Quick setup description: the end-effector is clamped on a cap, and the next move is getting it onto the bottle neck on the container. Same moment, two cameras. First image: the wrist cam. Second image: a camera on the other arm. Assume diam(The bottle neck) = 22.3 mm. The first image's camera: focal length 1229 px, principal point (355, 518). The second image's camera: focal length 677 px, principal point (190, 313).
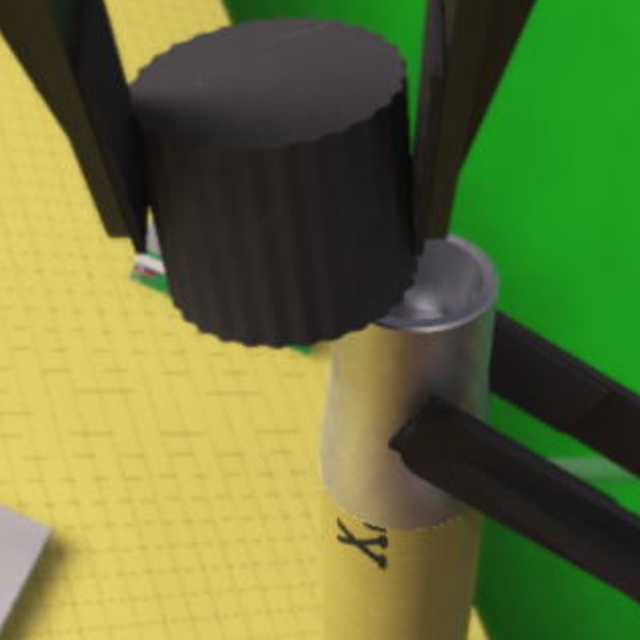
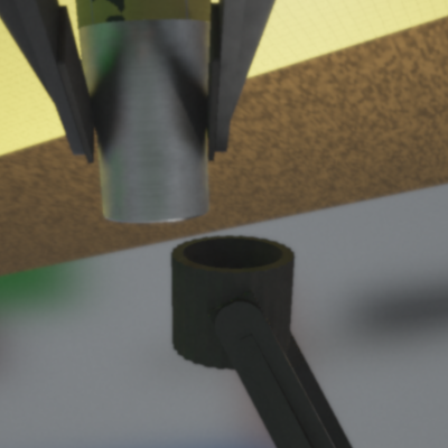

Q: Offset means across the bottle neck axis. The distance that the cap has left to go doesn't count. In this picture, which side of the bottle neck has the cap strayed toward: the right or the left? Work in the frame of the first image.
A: It has strayed toward the left.

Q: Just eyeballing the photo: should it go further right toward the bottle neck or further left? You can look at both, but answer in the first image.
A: It should go further right.

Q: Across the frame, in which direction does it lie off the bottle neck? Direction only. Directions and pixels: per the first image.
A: left

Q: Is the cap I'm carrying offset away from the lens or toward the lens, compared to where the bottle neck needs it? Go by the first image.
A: It's offset toward the lens.

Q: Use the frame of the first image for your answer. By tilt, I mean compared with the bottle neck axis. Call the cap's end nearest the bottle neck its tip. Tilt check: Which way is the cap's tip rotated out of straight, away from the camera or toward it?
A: The tip is rotated 3° toward the camera.

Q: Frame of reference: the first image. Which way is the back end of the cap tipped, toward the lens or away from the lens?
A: Away from the lens

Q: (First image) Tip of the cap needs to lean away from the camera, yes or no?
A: Yes

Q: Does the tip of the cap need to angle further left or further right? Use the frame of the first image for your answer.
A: Further left

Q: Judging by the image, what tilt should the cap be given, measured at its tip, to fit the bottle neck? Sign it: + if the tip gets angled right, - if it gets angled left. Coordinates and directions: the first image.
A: -5°

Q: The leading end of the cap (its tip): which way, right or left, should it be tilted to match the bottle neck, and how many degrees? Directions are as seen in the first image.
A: Left, 5°
